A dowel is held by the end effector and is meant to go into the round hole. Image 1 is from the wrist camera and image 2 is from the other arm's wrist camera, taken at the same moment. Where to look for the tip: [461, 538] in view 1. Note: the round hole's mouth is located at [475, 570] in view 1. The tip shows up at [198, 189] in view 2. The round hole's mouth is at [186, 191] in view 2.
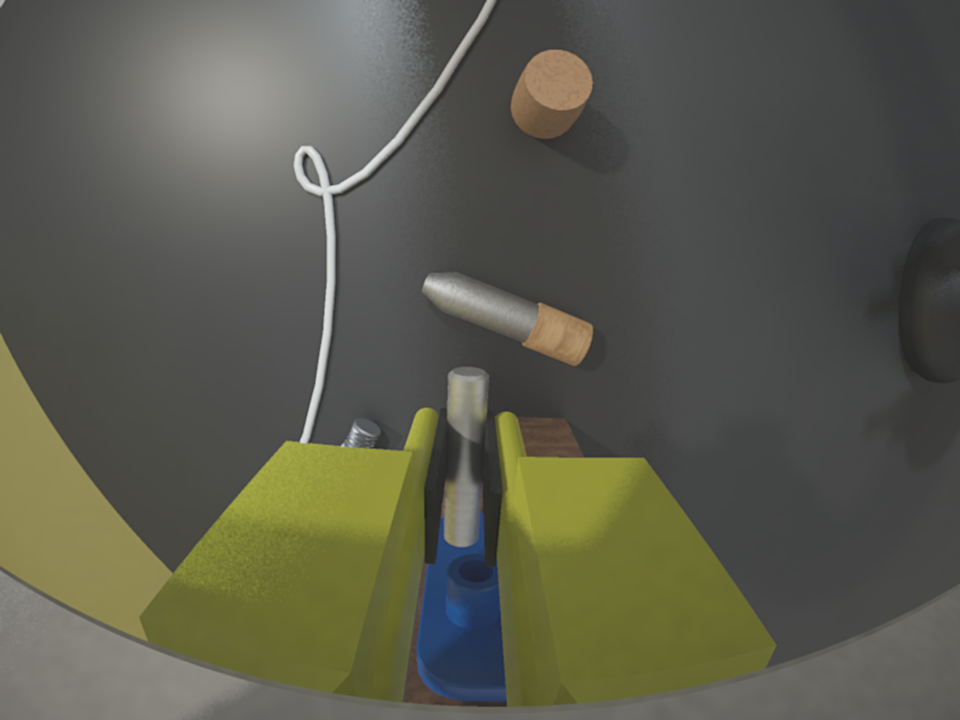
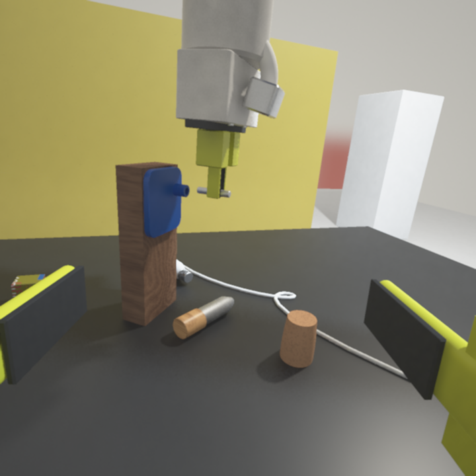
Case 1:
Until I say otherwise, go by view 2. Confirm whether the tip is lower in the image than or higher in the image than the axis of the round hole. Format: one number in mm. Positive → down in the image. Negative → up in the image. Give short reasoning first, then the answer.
Tip at [198, 189], round hole at [186, 191]
Gap along the axis ≈ 10.1 mm
Pushed straight in, it lands at [188, 188]
Its miss has a component of 2.8 px up in the image
Scale that way ≈ 1.06 px/mm
Offset = 2.8 / 1.06 = 2.6 mm
Final answer: -2.6
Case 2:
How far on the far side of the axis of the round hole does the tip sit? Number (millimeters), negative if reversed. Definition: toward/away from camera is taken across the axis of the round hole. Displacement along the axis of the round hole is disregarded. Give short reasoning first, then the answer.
View 2: tip at [198, 189], round hole at [186, 191]
View 1: tip at [461, 538], round hole at [475, 570]
Let g be the gap along the axis, d the offset away from view 2's camera, and s the offset downward in view 2
s ≈ -2.6 mm
In view 2 it looks 10.2 mm out along the axis: 0.88 g + 0.48 d = 10.2
In view 1 it looks -3.1 mm across the axis (right is positive): -0.99 d + 0.15 s = -3.1
Solving: g = 10.1 mm, d = 2.7 mm
Final answer: +2.7
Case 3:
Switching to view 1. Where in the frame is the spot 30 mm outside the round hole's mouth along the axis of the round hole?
[484, 439]
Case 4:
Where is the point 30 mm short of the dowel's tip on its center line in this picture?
[468, 386]
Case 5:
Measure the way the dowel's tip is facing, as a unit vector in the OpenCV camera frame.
[-0.05, 0.96, 0.26]
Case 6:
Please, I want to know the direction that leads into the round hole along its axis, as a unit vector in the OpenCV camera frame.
[-0.05, 0.96, 0.26]
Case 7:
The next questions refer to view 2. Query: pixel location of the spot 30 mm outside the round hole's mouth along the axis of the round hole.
[215, 195]
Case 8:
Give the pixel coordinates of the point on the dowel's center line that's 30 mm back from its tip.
[227, 194]
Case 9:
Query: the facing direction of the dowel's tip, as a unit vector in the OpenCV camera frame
[-0.94, -0.17, 0.31]
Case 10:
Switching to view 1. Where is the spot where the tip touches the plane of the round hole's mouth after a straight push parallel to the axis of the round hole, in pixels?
[459, 576]
